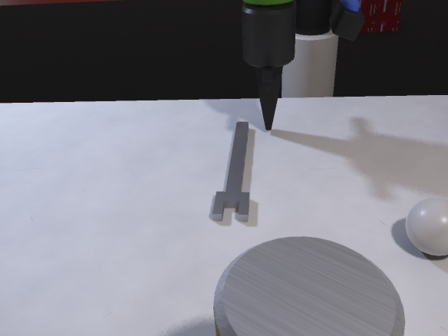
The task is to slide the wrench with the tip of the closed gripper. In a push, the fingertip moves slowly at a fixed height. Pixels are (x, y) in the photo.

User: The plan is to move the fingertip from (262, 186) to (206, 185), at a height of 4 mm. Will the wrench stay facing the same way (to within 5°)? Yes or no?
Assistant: No
